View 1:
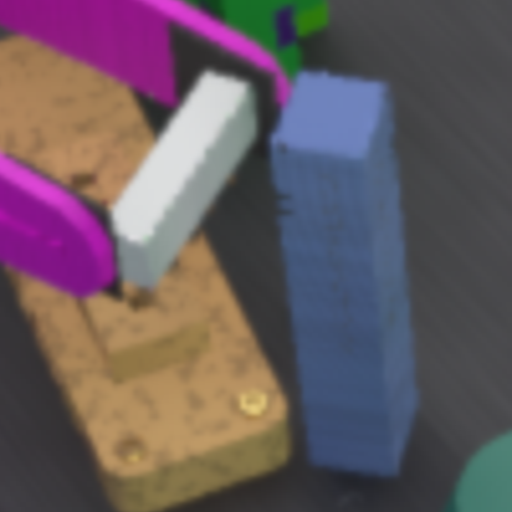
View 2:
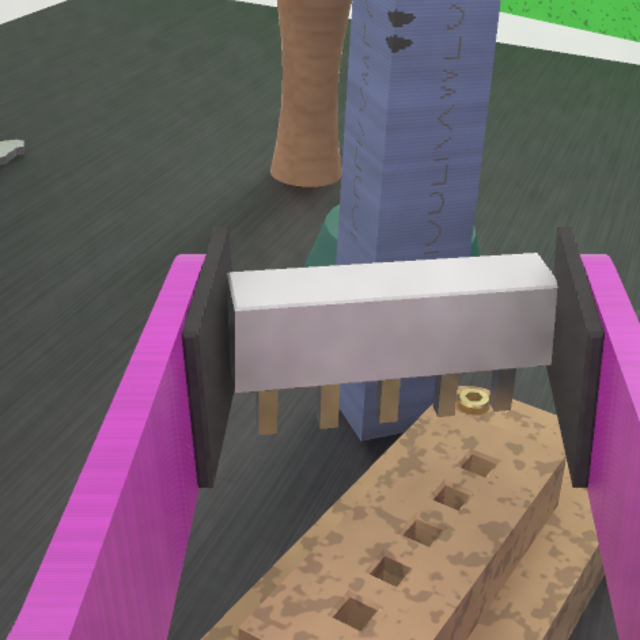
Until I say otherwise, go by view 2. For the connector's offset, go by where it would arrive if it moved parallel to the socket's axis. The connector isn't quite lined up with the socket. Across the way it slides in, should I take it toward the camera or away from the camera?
toward

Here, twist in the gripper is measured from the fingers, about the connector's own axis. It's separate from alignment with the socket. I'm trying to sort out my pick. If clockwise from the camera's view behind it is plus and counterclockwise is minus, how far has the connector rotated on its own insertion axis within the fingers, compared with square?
-14°

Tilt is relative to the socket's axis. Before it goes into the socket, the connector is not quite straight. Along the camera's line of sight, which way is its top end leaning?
Toward the camera

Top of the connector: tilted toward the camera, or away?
Toward

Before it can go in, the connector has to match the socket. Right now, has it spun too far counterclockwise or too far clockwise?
clockwise

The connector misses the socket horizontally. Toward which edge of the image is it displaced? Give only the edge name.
left

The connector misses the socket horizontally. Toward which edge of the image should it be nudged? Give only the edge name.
right

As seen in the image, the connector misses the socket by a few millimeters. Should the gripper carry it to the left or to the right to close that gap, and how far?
To the right, 6.2 mm
